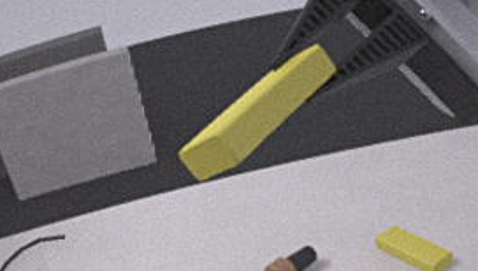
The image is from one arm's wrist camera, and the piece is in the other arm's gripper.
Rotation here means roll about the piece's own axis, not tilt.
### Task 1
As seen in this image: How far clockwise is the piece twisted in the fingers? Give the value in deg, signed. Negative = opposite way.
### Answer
+15
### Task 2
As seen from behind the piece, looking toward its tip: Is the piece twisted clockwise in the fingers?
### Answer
no
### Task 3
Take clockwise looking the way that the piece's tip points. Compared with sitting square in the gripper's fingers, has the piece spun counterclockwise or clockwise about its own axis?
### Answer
counterclockwise
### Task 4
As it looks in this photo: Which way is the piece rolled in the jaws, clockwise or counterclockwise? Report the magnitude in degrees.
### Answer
15° clockwise
